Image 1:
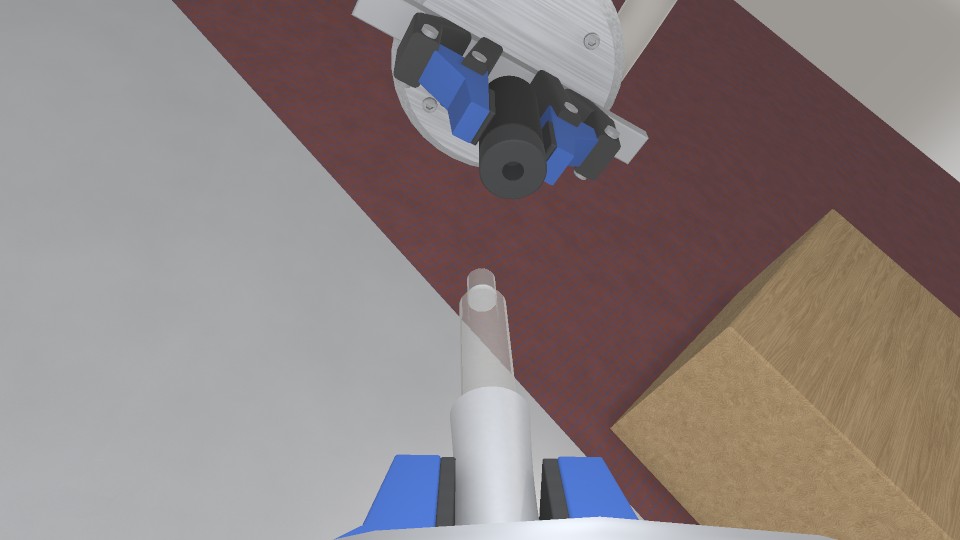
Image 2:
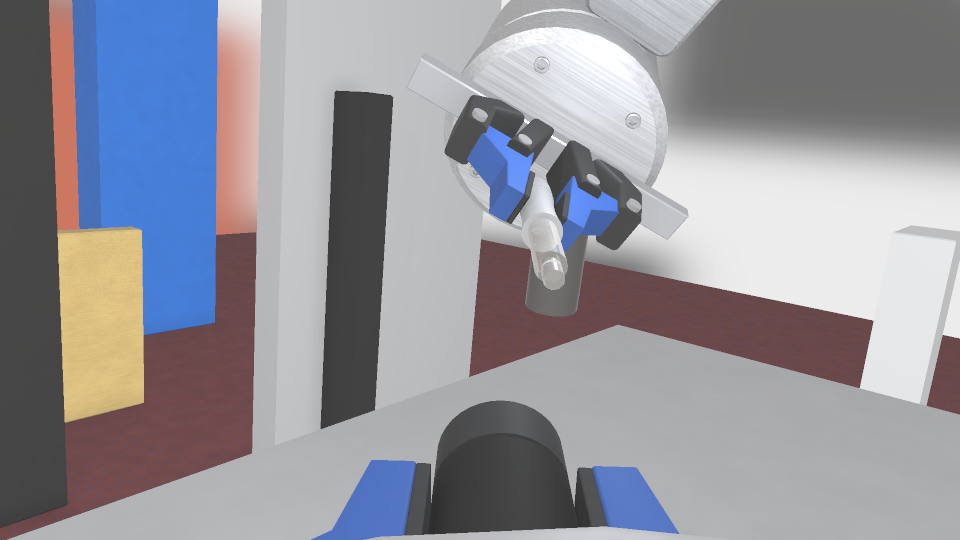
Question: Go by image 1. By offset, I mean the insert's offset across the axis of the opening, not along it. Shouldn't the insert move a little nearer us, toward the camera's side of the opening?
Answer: No

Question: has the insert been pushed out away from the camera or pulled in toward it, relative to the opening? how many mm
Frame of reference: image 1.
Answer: pulled in toward the camera, 12.4 mm

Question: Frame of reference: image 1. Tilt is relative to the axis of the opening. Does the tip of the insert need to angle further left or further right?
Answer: Further right

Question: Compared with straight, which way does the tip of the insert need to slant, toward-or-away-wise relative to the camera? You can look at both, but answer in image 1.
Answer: Toward the camera

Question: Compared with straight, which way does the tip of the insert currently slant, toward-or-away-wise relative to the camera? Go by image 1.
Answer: Away from the camera

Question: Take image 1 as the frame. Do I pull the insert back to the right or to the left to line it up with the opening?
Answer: right
